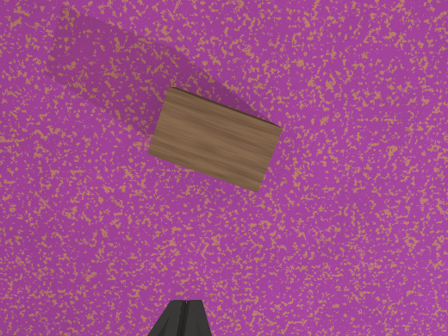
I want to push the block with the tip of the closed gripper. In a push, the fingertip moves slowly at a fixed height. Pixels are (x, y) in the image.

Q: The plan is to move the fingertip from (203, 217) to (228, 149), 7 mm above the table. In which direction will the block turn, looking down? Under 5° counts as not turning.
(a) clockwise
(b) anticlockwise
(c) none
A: b

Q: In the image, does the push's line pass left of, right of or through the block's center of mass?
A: Right of it

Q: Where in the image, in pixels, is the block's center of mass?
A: (215, 137)

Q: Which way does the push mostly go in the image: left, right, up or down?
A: up
